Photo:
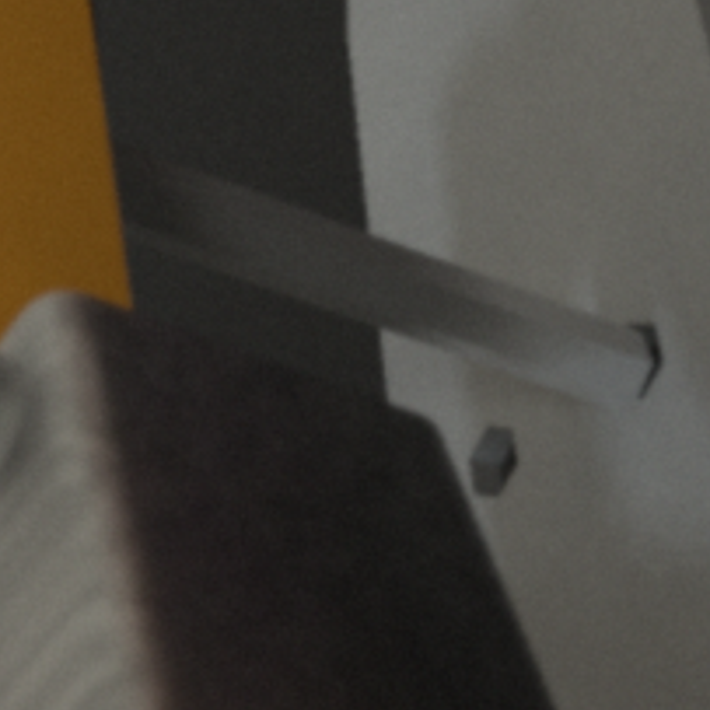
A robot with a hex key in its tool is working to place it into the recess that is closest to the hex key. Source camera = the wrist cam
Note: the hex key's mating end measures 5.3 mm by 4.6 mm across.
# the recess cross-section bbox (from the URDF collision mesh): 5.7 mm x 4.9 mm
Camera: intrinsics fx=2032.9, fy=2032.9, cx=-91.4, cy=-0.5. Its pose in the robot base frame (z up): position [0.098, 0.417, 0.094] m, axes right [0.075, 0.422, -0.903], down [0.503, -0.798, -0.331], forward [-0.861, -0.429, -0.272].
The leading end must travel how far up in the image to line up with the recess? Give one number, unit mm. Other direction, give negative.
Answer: 0.7
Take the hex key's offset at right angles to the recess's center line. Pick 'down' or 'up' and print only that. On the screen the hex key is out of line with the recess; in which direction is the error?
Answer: down
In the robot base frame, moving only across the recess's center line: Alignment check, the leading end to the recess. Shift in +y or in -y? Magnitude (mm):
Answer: +y, 0.6 mm
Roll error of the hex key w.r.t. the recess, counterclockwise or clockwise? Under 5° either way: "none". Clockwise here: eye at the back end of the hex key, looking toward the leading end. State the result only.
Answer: counterclockwise
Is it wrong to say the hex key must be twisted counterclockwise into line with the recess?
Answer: Yes
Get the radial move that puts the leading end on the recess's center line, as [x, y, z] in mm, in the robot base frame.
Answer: [-0.4, 0.6, 0.0]
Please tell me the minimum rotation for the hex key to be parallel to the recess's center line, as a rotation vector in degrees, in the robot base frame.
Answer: [0, 1, 0]
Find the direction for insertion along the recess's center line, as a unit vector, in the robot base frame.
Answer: [0.00, 0.00, -1.00]
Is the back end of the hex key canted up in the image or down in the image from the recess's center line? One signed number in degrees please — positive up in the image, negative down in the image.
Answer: 0
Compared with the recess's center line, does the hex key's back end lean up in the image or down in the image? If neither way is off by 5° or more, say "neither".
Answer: neither
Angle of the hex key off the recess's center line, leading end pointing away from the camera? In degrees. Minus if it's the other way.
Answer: -1
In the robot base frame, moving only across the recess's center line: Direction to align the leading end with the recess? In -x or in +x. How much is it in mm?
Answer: -x, 0.4 mm
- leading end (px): (628,371)
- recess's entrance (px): (633,361)
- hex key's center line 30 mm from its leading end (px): (223,226)
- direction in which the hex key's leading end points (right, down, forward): [0.91, 0.34, 0.25]
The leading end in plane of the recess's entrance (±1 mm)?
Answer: yes
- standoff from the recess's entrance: 0.2 mm
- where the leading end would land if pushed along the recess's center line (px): (631,372)
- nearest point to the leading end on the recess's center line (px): (631,360)
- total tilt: 1°
